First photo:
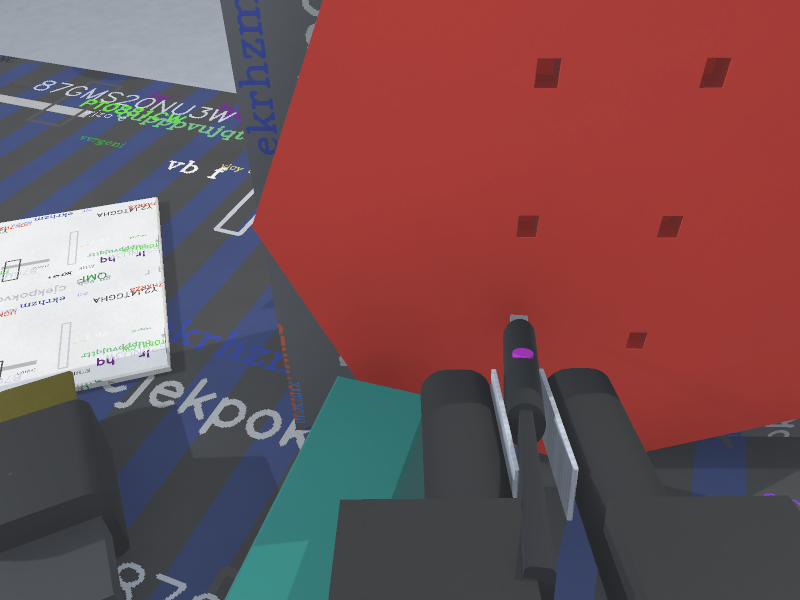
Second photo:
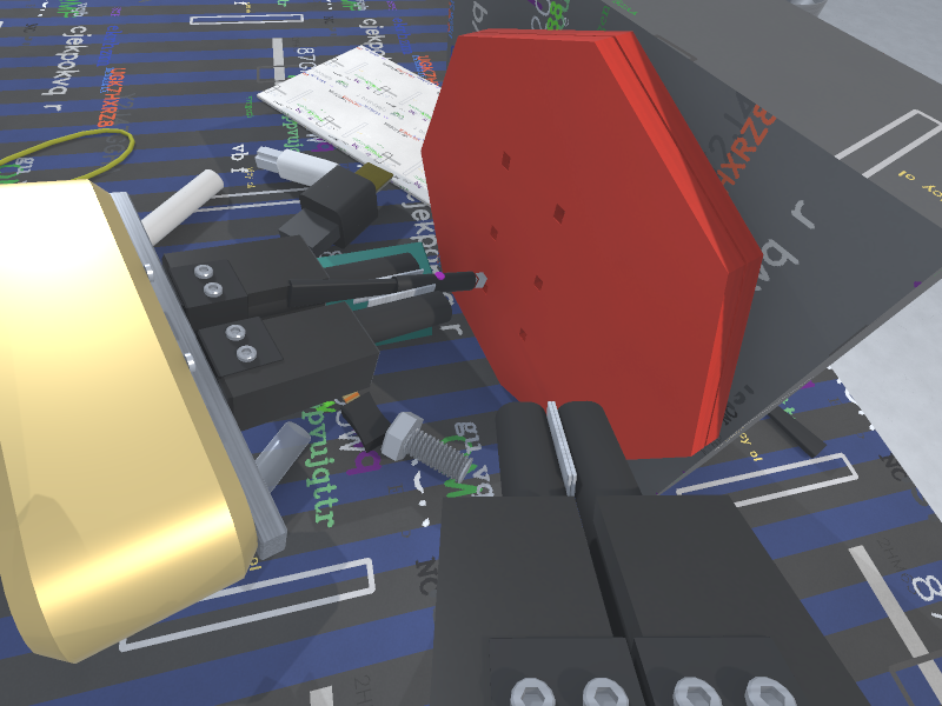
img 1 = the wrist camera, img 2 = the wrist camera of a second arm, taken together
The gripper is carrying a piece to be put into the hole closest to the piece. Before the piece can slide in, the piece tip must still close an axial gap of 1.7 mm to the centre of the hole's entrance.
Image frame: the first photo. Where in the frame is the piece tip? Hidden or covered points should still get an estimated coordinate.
[518, 324]

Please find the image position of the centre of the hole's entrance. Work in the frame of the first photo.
[512, 339]

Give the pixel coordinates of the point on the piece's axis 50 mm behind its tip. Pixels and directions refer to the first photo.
[527, 463]

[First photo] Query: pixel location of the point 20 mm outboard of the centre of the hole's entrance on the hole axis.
[522, 410]

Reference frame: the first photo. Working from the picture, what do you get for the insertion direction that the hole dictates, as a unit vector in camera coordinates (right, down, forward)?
[0.03, -0.66, 0.75]

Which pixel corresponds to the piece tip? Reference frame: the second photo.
[483, 279]

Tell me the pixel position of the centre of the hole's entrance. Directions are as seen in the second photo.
[484, 287]

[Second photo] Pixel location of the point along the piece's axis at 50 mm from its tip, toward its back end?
[366, 288]

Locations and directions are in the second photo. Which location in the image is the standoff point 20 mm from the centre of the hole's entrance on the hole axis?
[442, 306]

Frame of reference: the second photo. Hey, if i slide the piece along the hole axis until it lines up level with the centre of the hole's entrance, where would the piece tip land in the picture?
[486, 278]

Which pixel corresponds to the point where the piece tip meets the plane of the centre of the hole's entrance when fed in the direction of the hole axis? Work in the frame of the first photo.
[517, 319]

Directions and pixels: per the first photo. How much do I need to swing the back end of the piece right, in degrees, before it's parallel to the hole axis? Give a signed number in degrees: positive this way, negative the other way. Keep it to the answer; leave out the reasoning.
+2

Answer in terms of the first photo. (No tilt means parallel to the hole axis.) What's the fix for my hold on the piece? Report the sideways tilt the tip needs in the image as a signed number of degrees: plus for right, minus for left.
-2°

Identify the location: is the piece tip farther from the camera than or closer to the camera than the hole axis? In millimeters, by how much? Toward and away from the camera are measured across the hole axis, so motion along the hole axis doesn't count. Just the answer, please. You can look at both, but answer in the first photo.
closer, 5.9 mm

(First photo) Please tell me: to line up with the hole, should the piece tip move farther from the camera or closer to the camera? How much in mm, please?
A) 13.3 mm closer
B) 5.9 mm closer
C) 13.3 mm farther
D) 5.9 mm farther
D

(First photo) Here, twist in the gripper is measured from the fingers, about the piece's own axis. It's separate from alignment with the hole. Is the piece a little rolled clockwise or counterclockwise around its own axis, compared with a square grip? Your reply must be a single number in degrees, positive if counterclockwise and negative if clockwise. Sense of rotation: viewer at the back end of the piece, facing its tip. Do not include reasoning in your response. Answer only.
-1

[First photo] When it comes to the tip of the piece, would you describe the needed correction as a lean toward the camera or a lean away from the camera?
Toward

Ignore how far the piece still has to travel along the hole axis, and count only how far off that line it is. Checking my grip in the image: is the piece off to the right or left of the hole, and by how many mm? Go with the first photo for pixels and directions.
Right, 1.5 mm

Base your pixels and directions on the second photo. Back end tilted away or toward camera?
toward

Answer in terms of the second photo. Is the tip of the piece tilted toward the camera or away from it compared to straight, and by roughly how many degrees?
Away from the camera, 13°
